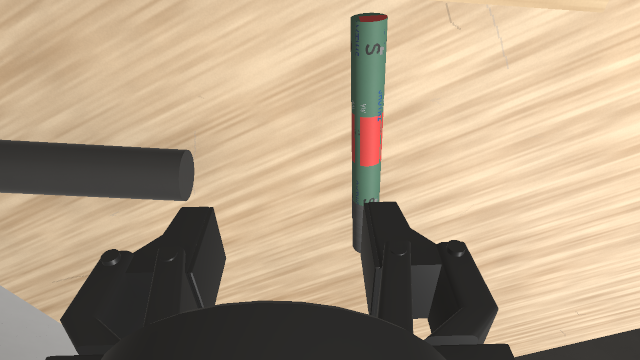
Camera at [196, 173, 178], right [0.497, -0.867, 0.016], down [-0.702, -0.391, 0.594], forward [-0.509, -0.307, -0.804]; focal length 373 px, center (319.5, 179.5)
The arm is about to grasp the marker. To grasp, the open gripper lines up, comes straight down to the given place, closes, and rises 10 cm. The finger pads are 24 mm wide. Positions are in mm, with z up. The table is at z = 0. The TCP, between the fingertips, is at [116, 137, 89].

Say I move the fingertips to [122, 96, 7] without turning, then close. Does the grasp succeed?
Yes.

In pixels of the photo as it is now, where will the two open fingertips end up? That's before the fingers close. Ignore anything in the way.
[327, 145] and [415, 142]

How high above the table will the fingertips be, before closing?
7 mm
